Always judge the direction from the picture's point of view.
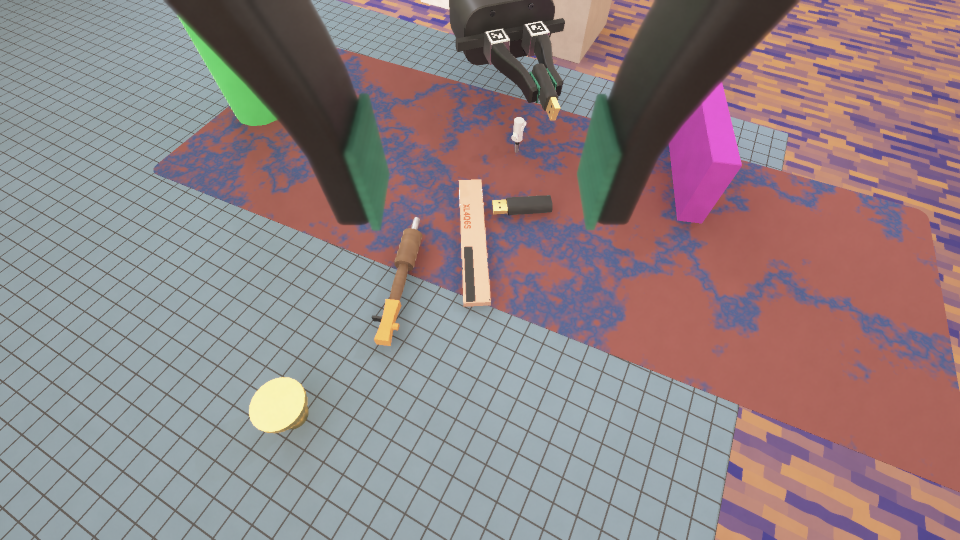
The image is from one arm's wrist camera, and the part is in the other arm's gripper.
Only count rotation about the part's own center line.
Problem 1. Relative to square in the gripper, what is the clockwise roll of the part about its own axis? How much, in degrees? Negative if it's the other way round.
9

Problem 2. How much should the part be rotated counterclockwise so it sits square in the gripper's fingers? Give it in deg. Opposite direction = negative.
9
